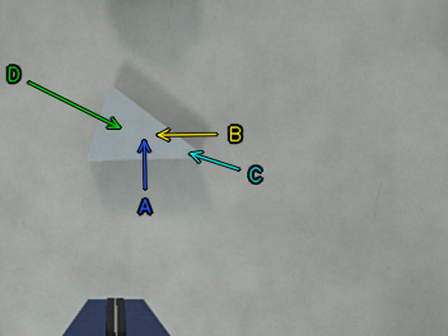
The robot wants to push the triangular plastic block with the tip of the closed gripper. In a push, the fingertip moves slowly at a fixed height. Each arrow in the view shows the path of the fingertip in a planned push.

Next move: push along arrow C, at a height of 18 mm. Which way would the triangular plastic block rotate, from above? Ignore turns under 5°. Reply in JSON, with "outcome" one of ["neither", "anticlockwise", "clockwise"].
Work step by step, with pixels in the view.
The push goes from (238, 169) to (190, 153).
In the view, it goes mostly left.
The center of mass is at (133, 135).
The push's line passes through the center of mass.
Pushing left, through the center of mass, slides it with almost no turn.
Answer: {"outcome": "neither"}
